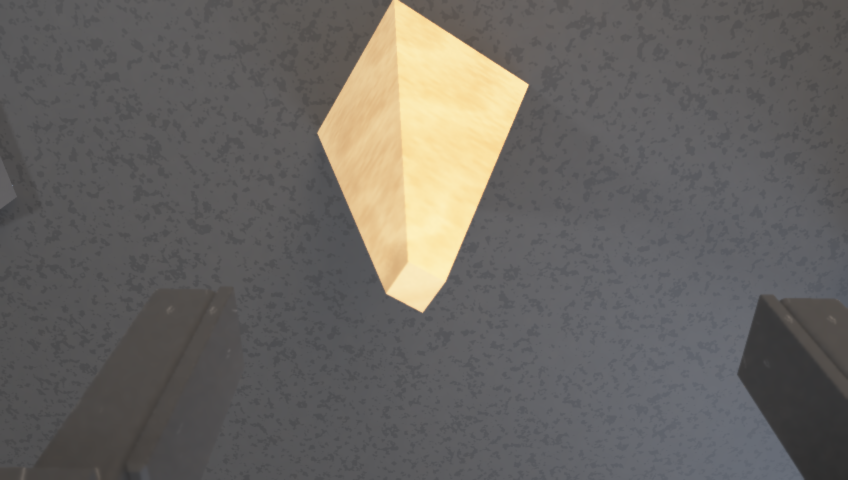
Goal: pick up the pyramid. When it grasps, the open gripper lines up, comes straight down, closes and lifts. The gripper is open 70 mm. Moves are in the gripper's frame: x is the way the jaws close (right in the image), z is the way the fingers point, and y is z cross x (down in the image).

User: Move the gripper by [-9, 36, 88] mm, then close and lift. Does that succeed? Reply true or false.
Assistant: false
